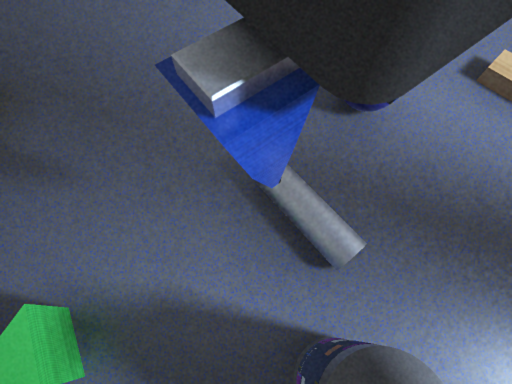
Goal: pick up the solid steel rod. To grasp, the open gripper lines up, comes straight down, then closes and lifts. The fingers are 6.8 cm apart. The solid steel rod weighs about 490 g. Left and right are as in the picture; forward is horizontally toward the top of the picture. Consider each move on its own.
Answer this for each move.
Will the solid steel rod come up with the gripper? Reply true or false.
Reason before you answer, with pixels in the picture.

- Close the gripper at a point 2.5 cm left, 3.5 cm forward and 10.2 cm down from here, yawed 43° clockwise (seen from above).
Open fingertips: (227, 168) and (309, 175)
Their height above the table: 1.1 cm
Way in: clear.
The fingers overlap it by 1.8 cm from their tips.
They meet a corner or a slope.
That's too steep for friction to hold.
Answer: false

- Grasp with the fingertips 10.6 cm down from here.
Open fingertips: (266, 238) and (331, 188)
Their height above the table: 0.7 cm
Way in: clear.
The fingers overlap it by 2.1 cm from their tips.
Width at the pads: 2.8 cm
Once gripped, the pads press on it head-on.
Weight: about 490 g
Center of mass: (305, 208), 0.1 cm horizontally from the middle of where it's gripped
The pads can hold that.
Answer: true

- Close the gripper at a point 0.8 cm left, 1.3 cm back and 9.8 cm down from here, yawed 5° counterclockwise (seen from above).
Open fingertips: (259, 256) and (322, 196)
Their height above the table: 1.6 cm
Way in: clear.
The fingers overlap it by 1.3 cm from their tips.
Width at the pads: 2.8 cm
Once gripped, the pads press on it about 10° from head-on.
Weight: about 490 g
Center of mass: (305, 208), 0.3 cm horizontally from the middle of where it's gripped
The pads can hold that.
Answer: true
